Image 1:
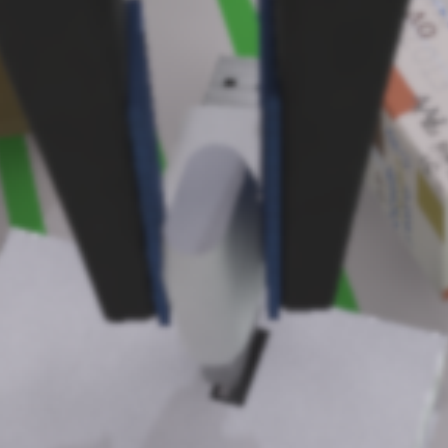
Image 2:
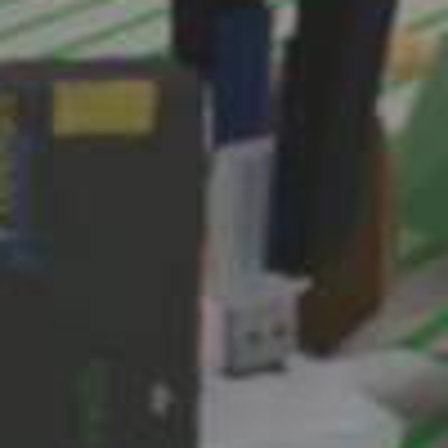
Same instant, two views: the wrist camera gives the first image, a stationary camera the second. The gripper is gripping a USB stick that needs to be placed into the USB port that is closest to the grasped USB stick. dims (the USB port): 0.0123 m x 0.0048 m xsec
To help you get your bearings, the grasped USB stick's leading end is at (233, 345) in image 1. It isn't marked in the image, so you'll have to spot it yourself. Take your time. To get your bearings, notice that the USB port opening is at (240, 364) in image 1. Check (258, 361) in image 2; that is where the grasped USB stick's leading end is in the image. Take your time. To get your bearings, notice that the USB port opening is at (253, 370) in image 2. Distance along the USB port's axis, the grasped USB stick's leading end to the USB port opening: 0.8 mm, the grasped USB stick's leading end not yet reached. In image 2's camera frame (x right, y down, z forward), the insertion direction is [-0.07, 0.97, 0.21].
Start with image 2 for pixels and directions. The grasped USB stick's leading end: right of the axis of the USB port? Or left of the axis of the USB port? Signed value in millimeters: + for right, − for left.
0.7
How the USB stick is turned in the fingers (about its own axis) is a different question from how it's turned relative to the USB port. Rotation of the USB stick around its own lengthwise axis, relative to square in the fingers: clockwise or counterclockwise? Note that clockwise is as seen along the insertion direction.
Clockwise
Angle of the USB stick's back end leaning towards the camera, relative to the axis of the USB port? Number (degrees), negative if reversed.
2
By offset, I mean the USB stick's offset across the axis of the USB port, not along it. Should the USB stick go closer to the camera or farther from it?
Closer
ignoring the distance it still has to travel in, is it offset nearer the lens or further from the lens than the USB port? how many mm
further from the lens, 2.5 mm
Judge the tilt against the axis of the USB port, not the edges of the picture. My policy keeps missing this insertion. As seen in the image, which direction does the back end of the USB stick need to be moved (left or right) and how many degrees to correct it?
Right, 6 degrees
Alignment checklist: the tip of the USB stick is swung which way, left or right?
right
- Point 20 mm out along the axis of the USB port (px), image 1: (236, 281)
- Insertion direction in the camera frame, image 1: [0.09, 0.44, 0.89]
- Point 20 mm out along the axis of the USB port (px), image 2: (264, 256)
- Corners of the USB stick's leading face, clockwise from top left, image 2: (221, 364), (280, 348), (296, 357), (236, 374)
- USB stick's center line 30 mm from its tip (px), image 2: (256, 191)
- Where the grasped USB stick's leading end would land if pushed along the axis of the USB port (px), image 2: (258, 365)
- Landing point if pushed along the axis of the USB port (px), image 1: (233, 348)
